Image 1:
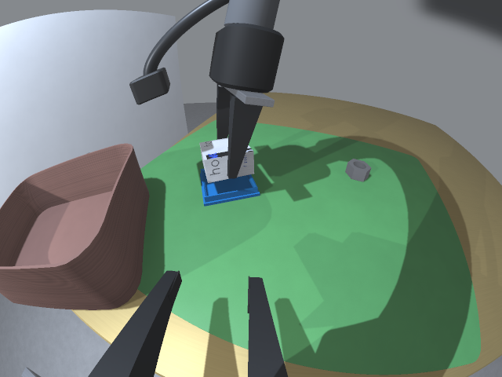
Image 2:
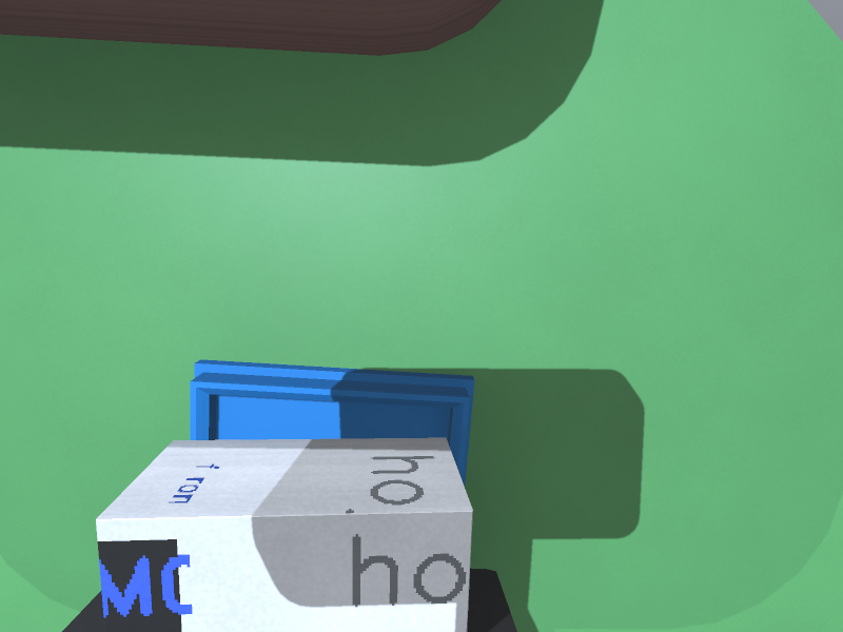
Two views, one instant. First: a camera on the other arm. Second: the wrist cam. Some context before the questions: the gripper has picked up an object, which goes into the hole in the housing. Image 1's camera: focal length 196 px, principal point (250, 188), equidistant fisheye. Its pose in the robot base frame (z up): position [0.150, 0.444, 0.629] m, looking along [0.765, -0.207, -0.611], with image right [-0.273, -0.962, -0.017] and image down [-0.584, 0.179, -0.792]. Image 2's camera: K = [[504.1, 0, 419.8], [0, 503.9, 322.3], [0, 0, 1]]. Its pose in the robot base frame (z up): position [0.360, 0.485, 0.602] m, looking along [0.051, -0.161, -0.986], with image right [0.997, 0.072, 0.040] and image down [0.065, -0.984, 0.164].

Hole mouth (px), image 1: (226, 177)
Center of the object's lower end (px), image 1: (226, 167)
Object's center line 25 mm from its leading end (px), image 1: (224, 148)
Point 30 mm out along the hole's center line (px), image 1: (224, 155)
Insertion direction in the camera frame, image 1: [0.02, 0.79, 0.61]
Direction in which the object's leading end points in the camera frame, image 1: [0.03, 0.82, 0.57]
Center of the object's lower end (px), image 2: (314, 560)
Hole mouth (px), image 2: (326, 517)
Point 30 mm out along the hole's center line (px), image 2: (300, 614)
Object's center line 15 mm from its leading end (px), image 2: (304, 615)
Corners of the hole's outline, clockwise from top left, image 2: (205, 396), (453, 410), (435, 627), (204, 619)
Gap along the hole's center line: 14 mm
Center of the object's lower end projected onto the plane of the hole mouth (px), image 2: (324, 522)
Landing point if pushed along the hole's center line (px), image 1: (227, 177)

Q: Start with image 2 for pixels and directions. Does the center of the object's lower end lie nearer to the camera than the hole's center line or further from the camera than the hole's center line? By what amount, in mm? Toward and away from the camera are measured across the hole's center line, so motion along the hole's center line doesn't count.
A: Further, 1 mm

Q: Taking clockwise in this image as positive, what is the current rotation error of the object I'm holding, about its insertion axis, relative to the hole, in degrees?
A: -3°

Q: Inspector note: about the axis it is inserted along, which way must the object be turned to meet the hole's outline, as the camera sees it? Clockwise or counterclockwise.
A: clockwise

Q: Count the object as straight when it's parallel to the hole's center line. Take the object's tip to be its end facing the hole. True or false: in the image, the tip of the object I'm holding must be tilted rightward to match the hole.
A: True

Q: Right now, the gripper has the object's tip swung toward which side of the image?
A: Left
